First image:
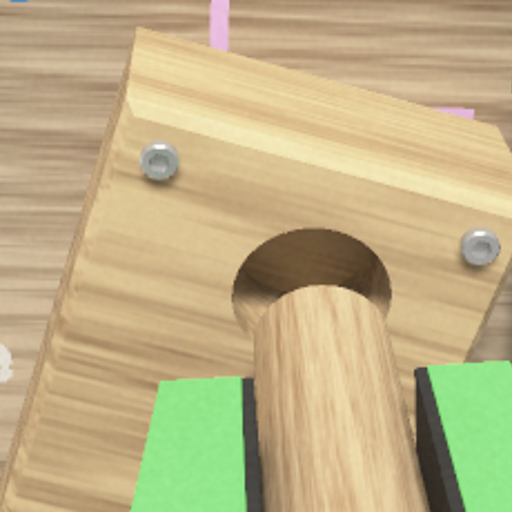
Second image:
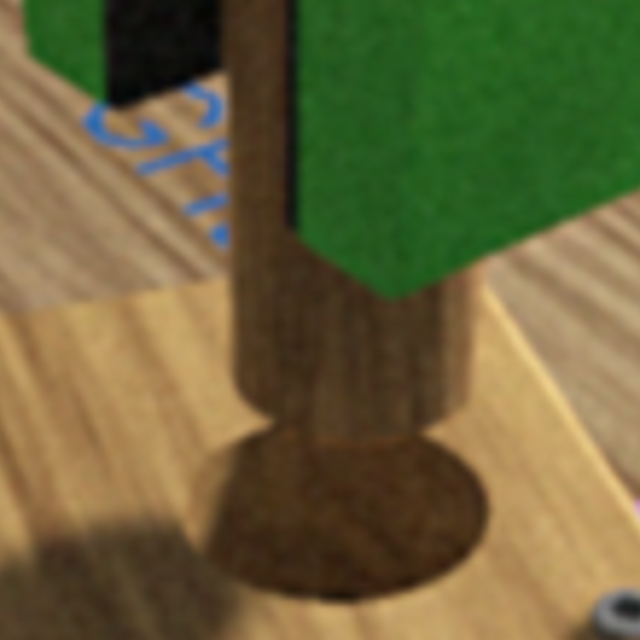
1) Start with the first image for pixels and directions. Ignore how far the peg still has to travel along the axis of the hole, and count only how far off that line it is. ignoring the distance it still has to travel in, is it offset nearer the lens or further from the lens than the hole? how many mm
nearer the lens, 1.0 mm
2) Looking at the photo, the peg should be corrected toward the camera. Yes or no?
No
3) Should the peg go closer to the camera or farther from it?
Farther
